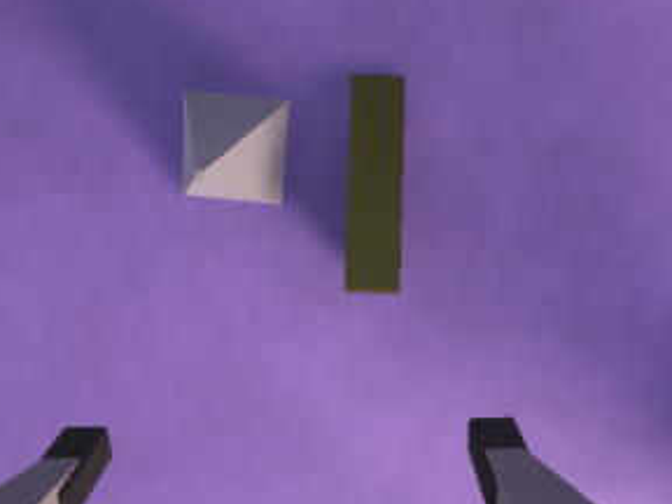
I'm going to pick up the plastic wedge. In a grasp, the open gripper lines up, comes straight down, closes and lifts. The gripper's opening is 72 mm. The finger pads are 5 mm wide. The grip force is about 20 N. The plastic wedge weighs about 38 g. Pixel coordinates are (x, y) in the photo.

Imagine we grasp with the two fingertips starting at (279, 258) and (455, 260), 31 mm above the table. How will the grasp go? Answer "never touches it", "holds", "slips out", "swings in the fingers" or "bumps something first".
holds
